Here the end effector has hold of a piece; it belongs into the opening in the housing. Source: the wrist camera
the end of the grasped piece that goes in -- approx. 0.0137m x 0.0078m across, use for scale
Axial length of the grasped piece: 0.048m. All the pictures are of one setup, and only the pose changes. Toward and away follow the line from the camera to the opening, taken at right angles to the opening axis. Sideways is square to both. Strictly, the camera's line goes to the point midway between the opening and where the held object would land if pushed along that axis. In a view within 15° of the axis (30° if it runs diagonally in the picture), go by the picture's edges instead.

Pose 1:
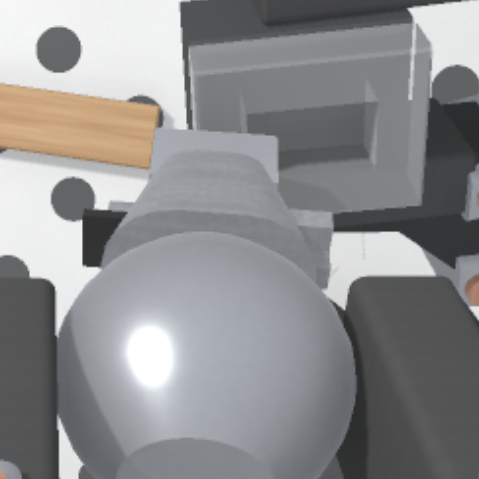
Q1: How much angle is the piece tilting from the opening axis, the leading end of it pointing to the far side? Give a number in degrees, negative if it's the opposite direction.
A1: -3
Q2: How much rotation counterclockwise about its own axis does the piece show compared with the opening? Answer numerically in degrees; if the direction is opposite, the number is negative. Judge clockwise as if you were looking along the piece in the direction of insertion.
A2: -7
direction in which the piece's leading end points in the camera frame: [0.15, -0.62, 0.77]
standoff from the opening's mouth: 1.7 mm

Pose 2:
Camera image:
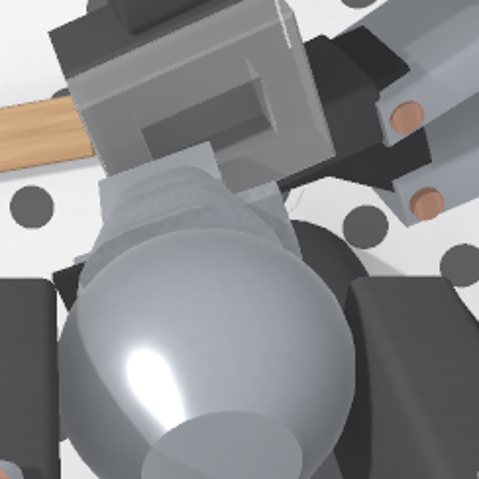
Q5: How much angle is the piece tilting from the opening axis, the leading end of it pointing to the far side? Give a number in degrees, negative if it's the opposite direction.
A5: 6
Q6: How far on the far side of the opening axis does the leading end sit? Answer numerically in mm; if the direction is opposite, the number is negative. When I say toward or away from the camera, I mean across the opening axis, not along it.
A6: 2.8
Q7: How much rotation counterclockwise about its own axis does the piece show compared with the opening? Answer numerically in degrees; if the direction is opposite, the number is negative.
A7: -1
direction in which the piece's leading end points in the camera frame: [0.00, -0.53, 0.85]
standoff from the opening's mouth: 1.2 mm

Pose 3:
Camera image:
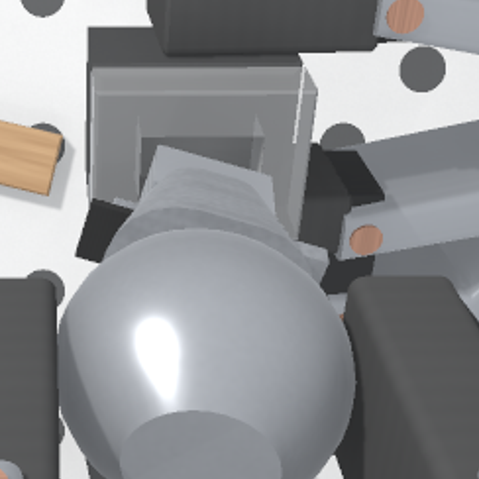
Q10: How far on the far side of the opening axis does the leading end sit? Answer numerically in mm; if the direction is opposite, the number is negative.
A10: -0.3
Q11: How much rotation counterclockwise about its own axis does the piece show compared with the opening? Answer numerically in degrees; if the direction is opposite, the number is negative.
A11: -14
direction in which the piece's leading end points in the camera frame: [0.13, -0.52, 0.84]
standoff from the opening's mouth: 4.9 mm

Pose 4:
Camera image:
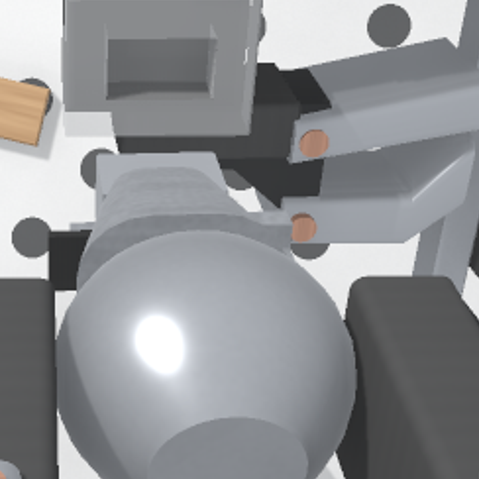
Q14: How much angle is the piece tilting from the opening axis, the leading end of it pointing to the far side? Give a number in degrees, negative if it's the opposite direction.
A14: -2
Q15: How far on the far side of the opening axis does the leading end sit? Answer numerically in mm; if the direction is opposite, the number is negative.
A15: 2.5
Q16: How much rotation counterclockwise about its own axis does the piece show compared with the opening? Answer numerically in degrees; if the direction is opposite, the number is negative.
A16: 0
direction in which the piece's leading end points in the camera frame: [-0.04, -0.55, 0.84]
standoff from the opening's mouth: 26.6 mm

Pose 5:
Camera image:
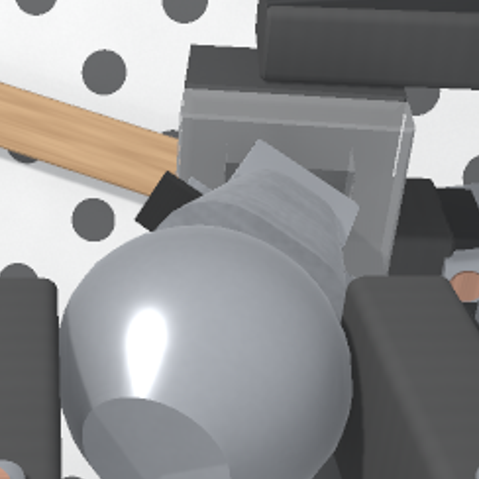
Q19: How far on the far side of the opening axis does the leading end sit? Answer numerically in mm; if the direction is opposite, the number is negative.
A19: -1.9
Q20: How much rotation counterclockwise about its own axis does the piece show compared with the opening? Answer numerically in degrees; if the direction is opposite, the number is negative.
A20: -26
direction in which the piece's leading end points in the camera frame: [0.41, -0.49, 0.77]
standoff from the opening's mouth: 2.0 mm

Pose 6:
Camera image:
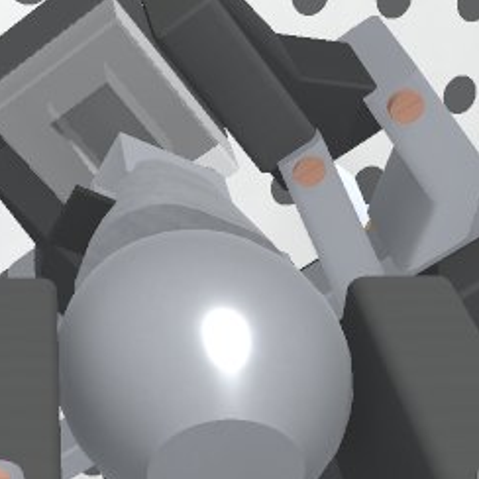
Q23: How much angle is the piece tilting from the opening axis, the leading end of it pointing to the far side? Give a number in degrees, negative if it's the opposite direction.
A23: 0
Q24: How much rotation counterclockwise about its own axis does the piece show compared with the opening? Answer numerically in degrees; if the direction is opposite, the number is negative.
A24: 26
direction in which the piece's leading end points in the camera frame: [-0.03, -0.56, 0.83]
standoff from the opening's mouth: 8.8 mm

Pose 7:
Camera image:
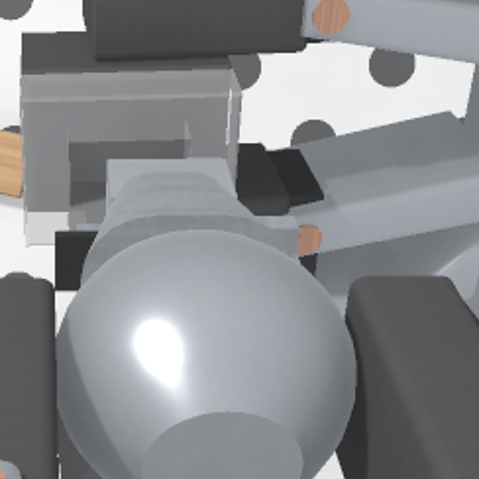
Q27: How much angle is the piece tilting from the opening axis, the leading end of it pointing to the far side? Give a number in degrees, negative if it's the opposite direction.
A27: 0
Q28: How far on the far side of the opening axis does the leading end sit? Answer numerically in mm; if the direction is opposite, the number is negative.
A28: 0.0
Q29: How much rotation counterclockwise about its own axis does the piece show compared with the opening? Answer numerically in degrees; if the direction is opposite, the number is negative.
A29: -1
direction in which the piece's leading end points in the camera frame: [0.00, -0.53, 0.85]
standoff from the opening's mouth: 4.8 mm

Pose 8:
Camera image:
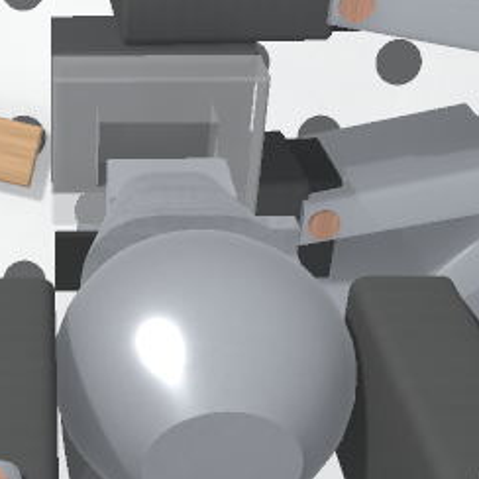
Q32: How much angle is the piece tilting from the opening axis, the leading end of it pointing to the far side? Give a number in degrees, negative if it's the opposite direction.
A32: 0
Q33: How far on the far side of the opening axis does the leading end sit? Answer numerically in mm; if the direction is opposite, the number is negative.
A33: 0.0
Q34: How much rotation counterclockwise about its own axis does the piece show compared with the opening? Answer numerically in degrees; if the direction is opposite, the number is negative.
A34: 0
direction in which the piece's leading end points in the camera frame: [0.00, -0.53, 0.85]
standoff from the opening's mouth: 8.4 mm
